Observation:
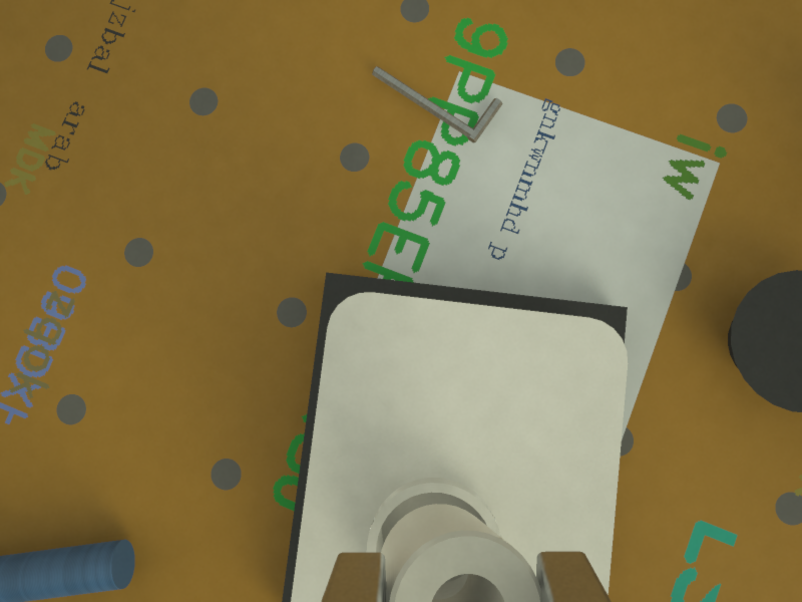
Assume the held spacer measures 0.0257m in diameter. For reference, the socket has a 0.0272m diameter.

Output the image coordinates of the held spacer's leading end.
(439, 567)
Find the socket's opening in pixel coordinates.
(434, 553)
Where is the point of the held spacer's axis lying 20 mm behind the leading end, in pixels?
(455, 595)
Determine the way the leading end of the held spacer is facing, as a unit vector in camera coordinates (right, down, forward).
[-0.08, 0.19, 0.98]
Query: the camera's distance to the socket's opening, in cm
14.9 cm
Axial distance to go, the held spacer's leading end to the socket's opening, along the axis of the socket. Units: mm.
10.8 mm
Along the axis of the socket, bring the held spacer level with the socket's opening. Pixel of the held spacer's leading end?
(438, 551)
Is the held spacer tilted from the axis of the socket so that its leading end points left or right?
left
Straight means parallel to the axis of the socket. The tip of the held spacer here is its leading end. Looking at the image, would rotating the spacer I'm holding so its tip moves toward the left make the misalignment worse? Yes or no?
Yes
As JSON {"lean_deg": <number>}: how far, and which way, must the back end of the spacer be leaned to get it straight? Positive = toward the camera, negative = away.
{"lean_deg": -5}
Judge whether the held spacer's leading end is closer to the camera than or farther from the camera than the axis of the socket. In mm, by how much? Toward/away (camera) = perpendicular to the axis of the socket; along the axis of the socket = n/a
closer, 0.4 mm
